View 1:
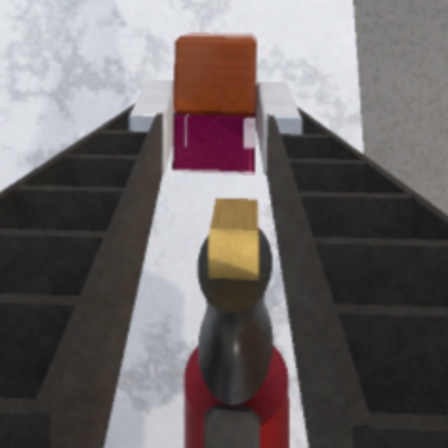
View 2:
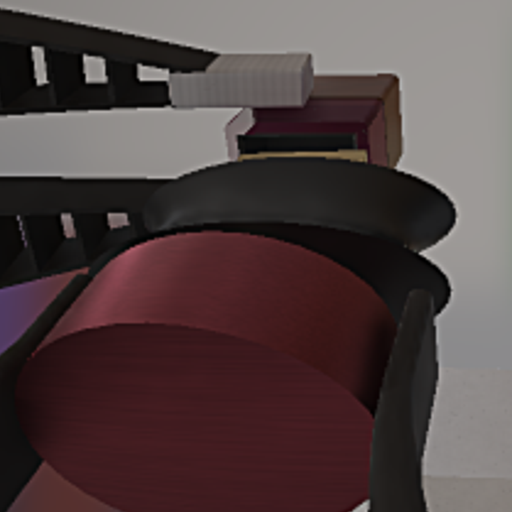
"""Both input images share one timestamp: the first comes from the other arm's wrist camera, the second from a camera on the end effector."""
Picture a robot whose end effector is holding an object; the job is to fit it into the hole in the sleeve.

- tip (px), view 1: [234, 213]
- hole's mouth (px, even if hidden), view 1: [217, 158]
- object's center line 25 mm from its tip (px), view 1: [235, 293]
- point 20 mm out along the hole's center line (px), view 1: [215, 228]
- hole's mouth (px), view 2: [298, 170]
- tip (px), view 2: [307, 184]
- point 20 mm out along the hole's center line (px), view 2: [268, 212]
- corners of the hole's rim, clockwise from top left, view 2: [240, 138], [351, 138], [357, 202], [250, 200]
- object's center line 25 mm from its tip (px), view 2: [275, 247]
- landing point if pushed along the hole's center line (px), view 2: [332, 148]
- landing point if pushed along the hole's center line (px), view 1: [235, 153]
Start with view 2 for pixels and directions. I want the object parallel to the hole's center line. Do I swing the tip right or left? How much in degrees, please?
5° right
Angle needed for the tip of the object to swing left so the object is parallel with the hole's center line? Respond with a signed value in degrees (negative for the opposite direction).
-5
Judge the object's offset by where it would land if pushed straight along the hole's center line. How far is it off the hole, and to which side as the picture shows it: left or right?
8.2 mm to the right
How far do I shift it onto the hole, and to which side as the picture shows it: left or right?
8.2 mm to the left
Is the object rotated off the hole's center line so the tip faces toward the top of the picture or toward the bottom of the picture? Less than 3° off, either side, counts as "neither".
neither
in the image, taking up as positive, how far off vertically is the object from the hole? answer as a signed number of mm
+5.0 mm
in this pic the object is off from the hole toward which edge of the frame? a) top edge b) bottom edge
a
